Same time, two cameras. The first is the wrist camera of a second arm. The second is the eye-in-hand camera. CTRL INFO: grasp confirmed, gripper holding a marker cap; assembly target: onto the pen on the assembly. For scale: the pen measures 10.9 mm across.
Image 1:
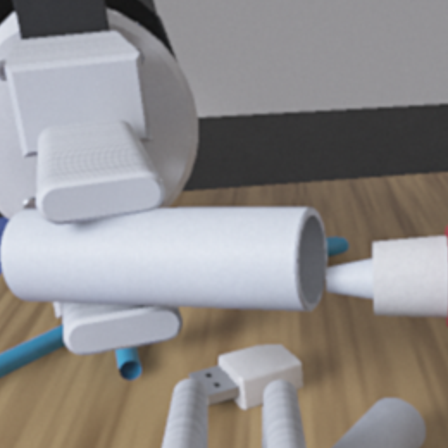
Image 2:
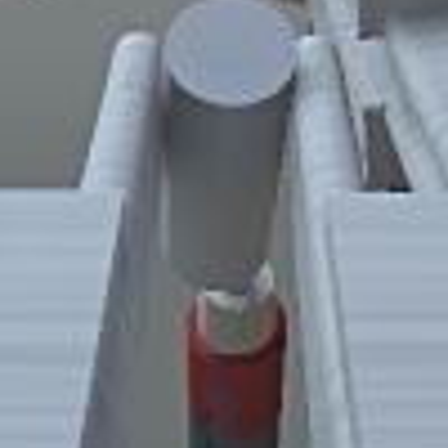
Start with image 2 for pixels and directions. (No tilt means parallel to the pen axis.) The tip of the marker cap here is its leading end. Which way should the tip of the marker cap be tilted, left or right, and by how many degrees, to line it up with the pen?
Right, 2 degrees

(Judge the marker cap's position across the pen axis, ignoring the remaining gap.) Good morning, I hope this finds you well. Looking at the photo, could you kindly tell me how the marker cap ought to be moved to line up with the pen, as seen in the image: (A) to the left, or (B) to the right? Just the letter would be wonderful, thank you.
B

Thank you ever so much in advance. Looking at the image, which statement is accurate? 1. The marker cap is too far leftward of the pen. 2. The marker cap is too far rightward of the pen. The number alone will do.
1

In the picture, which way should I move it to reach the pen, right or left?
right

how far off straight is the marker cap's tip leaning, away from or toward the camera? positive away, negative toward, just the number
+12°

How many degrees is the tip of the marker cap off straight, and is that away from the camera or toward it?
12°, away from the camera

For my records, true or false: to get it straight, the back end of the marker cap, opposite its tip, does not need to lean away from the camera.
False
